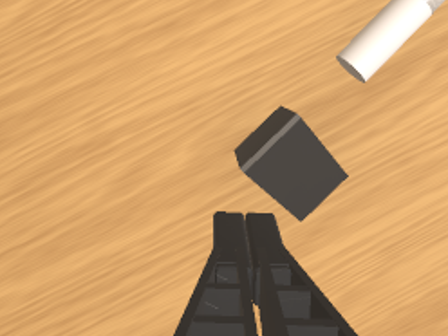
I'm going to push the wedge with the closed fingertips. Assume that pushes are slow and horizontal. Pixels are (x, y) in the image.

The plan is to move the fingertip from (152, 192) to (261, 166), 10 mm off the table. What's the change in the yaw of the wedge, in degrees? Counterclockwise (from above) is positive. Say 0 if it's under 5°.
0
